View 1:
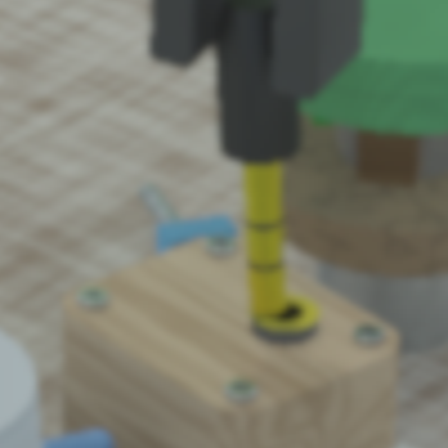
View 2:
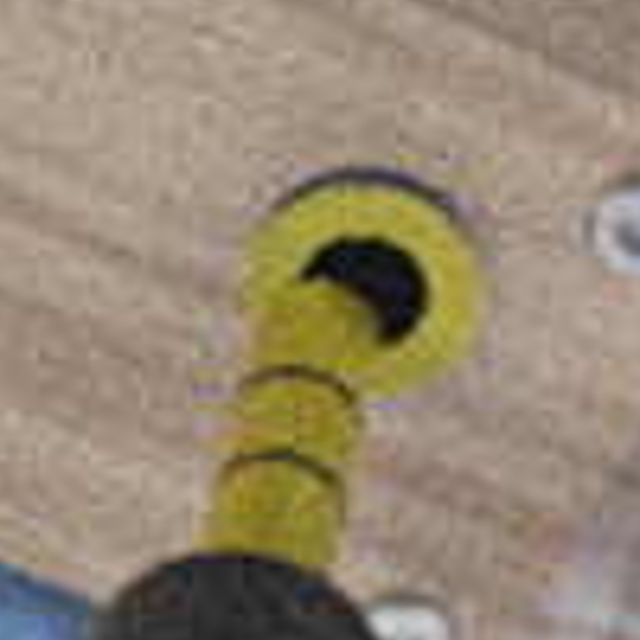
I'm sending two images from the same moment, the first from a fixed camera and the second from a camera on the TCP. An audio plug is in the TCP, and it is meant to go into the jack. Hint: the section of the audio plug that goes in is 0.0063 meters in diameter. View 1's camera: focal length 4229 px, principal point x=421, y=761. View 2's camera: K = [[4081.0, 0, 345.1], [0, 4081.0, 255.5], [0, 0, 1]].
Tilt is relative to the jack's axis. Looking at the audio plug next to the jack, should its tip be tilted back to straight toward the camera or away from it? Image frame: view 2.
Its tip should be tilted back away from the camera.

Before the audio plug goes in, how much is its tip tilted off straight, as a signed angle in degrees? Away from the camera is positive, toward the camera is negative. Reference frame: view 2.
-2°

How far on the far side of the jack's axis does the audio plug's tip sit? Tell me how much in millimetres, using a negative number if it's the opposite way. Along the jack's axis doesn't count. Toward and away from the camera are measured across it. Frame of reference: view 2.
1.8

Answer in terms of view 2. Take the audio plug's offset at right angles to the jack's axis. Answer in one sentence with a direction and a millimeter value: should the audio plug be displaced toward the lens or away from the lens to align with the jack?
It should be displaced 1.8 mm toward the lens.

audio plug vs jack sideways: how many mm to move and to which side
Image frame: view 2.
2.0 mm, right

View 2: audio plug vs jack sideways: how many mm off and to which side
2.0 mm, left

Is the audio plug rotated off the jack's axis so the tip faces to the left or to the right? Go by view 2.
right

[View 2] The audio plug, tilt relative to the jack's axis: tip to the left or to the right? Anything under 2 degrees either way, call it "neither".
right
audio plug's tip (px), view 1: x=267, y=309
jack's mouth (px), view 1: x=284, y=311
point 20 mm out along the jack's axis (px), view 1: x=287, y=203
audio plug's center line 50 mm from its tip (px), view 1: x=255, y=31
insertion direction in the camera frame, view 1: [-0.05, 0.80, 0.59]
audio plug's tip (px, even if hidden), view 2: x=318, y=327
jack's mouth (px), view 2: x=362, y=292
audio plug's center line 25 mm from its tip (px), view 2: x=254, y=610
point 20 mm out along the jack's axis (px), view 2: x=343, y=500
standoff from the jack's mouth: 0.7 mm
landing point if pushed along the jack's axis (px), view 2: x=319, y=320
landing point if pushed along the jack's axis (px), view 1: x=267, y=313
